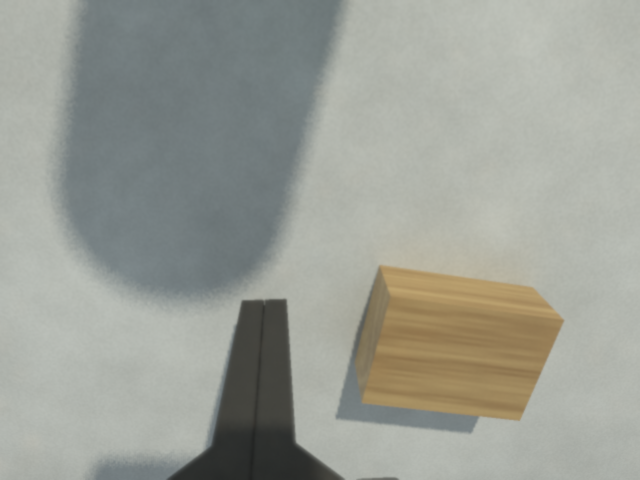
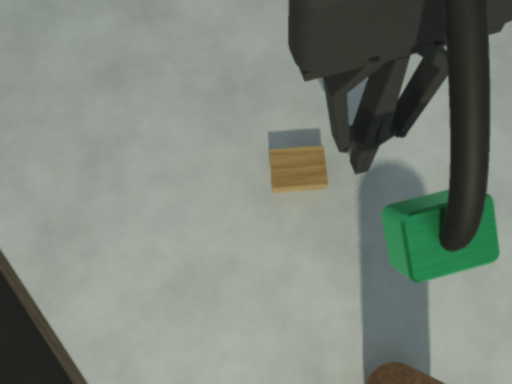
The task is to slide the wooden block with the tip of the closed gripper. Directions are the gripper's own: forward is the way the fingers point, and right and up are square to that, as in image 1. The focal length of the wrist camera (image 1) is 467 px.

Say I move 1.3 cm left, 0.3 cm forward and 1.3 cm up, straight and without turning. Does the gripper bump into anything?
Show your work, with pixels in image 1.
Path of the gripper's tip: (266, 319) to (205, 270)
Height above the table: 1.0 cm to 1.0 cm
Nothing is in the way.
Answer: No
